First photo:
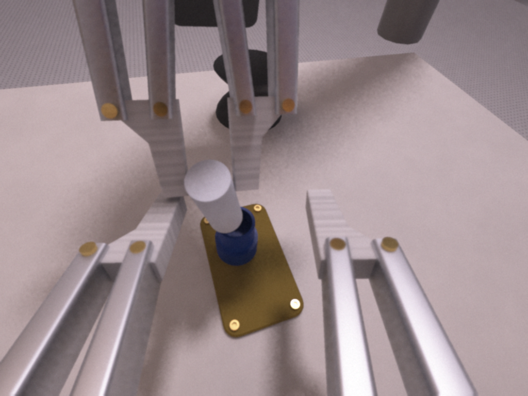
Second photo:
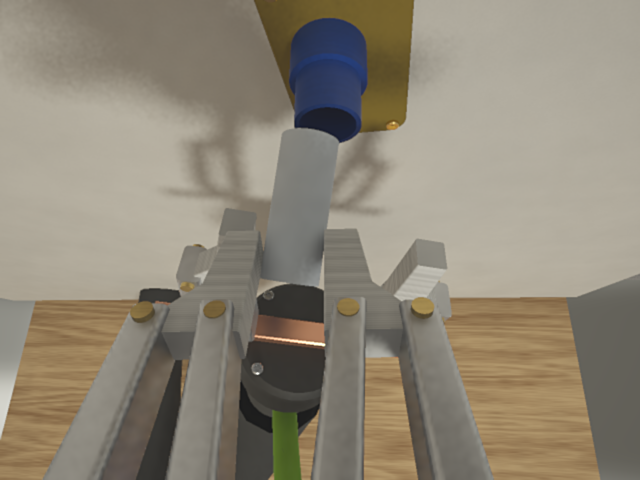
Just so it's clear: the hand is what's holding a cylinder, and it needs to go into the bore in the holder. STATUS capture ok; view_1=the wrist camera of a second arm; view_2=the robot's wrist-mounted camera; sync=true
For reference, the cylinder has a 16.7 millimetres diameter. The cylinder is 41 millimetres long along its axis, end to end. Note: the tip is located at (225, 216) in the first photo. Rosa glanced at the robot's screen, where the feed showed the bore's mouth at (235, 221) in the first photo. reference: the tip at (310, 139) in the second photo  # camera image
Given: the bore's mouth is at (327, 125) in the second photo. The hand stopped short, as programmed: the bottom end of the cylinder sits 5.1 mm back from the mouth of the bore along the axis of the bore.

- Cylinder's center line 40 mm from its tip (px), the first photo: (208, 181)
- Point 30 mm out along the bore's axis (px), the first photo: (234, 184)
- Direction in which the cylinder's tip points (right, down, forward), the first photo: [0.03, 0.38, 0.92]
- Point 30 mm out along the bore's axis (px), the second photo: (326, 221)
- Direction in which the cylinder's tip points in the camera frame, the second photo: [0.14, -0.99, 0.08]
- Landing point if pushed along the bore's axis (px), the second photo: (310, 124)
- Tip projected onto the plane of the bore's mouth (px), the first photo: (226, 222)

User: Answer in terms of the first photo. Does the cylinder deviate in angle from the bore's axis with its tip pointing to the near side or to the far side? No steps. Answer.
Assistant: Far side

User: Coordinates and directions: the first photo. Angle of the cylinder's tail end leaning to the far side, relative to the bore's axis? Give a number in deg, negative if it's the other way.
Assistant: -14

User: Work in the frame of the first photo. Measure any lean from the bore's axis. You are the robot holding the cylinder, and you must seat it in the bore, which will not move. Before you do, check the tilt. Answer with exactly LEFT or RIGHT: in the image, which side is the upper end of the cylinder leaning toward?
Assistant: LEFT

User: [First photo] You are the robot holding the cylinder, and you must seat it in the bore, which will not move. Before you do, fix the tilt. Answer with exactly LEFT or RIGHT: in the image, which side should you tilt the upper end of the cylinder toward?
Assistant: RIGHT

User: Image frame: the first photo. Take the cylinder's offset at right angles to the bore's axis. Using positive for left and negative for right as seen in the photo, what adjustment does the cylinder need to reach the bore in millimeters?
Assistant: -5.0 mm

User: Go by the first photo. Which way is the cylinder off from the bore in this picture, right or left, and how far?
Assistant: Left, 5.0 mm

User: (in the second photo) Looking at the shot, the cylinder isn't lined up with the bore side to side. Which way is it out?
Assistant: Left

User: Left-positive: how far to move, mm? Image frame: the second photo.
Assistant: -4.9 mm
